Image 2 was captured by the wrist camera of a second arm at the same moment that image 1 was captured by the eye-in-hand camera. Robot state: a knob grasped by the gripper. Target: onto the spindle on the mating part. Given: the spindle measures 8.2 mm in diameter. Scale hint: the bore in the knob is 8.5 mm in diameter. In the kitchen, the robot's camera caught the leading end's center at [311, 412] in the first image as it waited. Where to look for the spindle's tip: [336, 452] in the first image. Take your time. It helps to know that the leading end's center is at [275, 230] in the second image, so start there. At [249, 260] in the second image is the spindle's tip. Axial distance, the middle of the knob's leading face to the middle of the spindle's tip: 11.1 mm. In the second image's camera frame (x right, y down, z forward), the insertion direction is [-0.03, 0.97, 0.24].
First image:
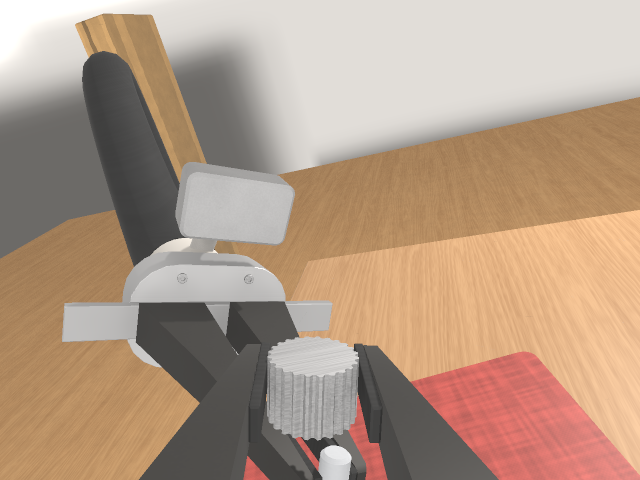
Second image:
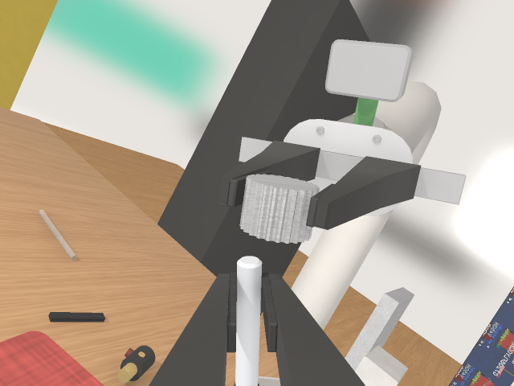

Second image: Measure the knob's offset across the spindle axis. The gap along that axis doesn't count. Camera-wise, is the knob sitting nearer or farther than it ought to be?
nearer
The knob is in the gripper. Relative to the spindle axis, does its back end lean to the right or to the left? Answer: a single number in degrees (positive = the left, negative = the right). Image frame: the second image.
-7
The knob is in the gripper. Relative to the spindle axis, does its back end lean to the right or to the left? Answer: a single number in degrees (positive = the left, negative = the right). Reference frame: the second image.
-7
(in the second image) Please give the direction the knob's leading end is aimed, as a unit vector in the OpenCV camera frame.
[-0.14, 0.97, 0.20]
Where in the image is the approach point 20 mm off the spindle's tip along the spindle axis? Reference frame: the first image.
[345, 379]
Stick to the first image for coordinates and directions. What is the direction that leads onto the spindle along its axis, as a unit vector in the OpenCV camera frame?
[-0.12, 0.99, 0.09]
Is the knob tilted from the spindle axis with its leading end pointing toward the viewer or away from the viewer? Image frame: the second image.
Toward
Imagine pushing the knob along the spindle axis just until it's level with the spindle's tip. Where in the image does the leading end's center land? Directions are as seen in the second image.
[273, 262]
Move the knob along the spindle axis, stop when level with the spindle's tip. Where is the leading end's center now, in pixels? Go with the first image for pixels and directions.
[306, 453]
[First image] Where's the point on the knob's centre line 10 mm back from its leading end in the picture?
[312, 376]
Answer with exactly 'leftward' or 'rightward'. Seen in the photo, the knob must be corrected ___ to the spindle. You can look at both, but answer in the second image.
leftward
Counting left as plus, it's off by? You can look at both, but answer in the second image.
-8.0 mm
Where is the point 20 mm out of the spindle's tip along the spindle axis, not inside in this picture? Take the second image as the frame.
[251, 201]
